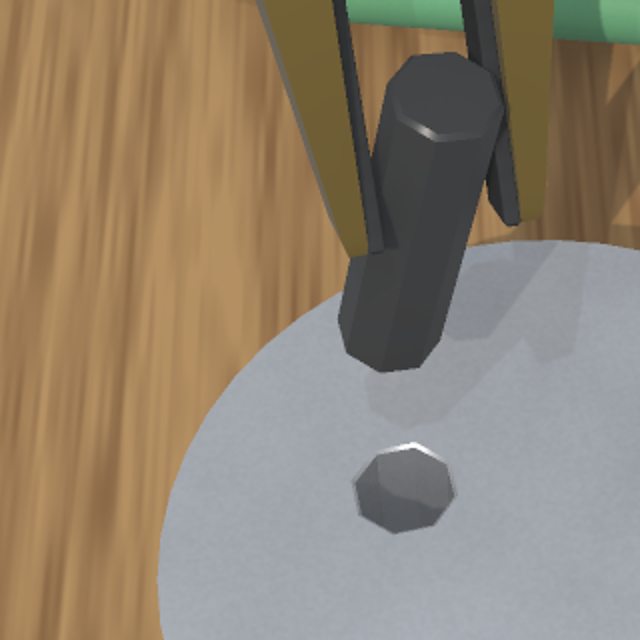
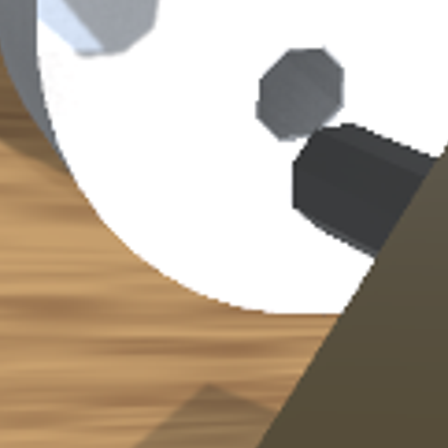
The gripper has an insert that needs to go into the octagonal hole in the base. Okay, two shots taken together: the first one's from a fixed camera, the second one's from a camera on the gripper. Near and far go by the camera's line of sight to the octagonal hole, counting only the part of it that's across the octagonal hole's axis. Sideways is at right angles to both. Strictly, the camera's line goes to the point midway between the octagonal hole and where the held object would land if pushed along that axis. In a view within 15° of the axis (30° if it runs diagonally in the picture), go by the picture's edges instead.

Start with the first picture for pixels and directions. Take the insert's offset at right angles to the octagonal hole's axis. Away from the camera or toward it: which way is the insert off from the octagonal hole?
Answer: away
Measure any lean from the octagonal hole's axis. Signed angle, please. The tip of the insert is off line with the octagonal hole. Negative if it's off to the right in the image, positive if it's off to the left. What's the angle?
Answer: 10°
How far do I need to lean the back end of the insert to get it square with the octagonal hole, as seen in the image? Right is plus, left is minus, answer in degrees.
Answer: -10°
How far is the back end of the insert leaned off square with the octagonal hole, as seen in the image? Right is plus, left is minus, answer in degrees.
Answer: 10°
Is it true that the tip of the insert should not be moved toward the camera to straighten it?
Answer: No
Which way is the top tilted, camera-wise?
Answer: Toward the camera.
